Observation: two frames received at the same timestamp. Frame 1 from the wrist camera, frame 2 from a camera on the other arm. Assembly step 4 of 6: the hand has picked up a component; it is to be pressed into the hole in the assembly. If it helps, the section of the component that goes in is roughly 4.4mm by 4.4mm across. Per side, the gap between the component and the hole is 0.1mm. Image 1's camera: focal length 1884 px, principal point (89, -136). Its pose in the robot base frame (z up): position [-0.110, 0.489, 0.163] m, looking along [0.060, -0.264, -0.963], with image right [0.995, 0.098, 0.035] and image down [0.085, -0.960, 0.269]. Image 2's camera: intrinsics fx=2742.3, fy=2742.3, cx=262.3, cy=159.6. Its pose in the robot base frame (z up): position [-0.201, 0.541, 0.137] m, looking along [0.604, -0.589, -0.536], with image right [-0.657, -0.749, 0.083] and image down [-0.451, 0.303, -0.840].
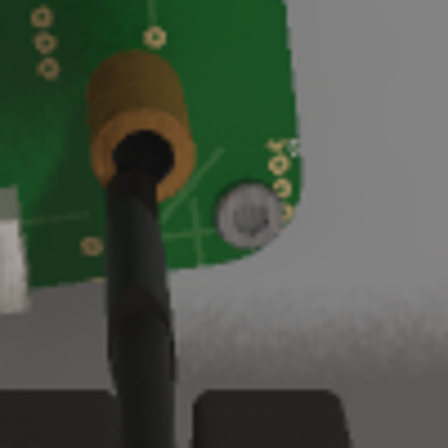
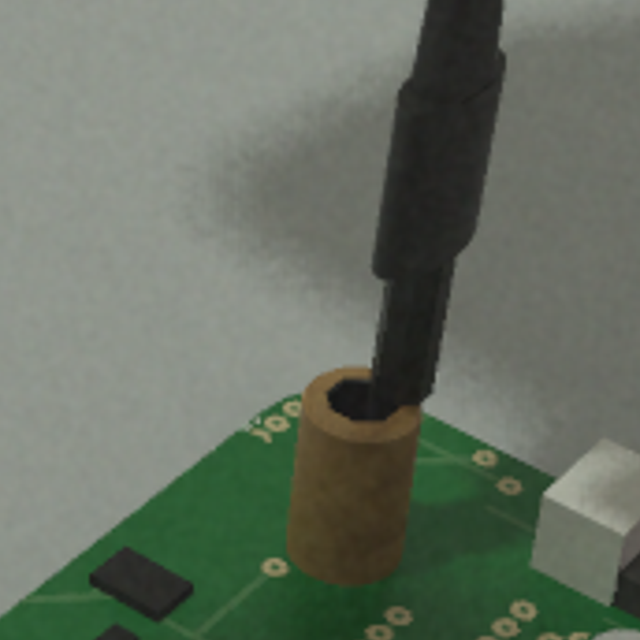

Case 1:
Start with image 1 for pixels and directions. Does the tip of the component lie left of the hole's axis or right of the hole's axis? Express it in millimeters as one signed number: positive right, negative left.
-1
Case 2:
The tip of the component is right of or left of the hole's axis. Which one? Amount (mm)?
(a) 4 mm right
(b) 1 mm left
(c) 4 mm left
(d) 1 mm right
b
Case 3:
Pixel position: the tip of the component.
(130, 191)
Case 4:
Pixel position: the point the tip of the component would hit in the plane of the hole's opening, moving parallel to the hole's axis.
(130, 190)
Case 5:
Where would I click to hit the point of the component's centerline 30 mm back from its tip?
(143, 381)
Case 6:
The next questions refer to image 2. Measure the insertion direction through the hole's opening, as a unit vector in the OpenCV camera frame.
[-0.08, 0.84, 0.54]
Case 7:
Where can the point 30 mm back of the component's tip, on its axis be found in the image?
(459, 36)
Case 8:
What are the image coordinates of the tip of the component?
(400, 388)
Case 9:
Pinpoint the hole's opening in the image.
(363, 399)
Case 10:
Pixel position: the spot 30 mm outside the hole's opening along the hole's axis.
(409, 41)
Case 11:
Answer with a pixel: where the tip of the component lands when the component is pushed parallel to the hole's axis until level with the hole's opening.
(400, 390)
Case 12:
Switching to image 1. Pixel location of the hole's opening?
(143, 158)
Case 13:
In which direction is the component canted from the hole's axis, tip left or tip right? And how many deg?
right, 2 deg
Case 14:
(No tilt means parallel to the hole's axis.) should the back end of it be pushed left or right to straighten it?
right
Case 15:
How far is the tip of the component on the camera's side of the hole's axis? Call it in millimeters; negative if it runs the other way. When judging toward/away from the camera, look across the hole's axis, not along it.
-3
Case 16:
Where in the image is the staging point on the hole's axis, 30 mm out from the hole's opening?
(170, 340)
